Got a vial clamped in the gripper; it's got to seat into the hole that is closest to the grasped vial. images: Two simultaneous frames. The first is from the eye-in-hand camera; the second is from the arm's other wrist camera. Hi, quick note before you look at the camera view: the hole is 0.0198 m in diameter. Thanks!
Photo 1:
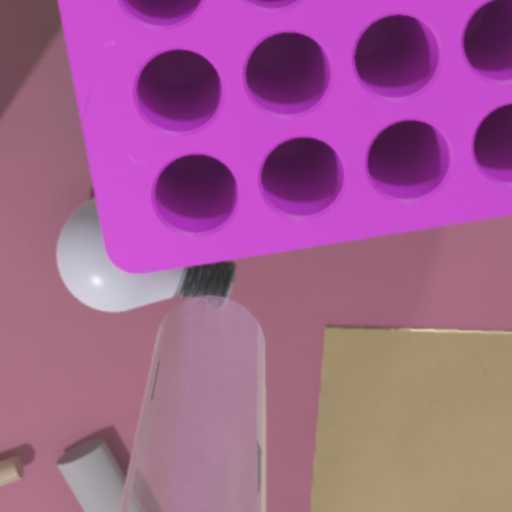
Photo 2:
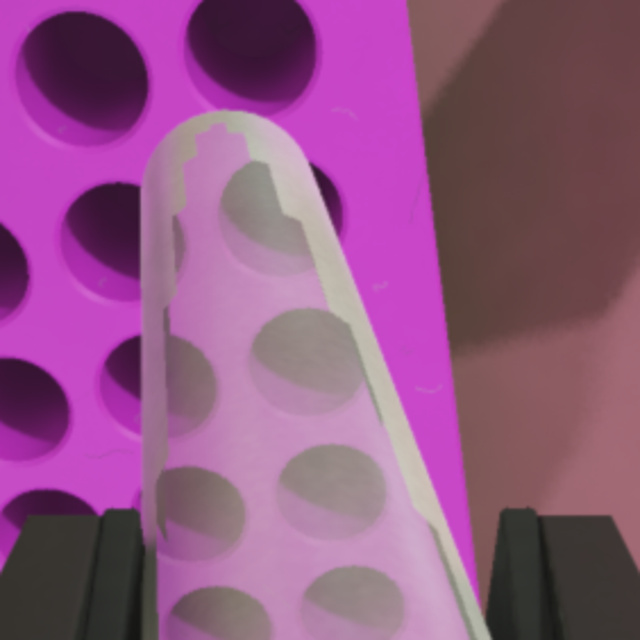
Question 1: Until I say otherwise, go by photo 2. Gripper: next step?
Tilt the vial's rear end 5 degrees left, pivoting on its tip. Shift the vial 0.8 mm right. Then guide it straight in.
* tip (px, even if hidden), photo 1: [211, 342]
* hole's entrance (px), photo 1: [196, 195]
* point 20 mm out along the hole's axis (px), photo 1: [198, 229]
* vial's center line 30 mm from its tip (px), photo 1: [198, 458]
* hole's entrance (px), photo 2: [250, 52]
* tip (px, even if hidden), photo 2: [227, 195]
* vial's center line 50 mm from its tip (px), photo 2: [267, 406]
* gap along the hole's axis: 67.8 mm
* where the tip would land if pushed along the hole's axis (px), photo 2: [244, 55]
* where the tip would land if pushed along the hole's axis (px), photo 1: [199, 193]

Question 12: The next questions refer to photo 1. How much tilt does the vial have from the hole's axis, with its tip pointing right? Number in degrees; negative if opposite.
5

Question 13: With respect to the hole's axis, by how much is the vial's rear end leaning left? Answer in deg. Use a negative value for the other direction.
5
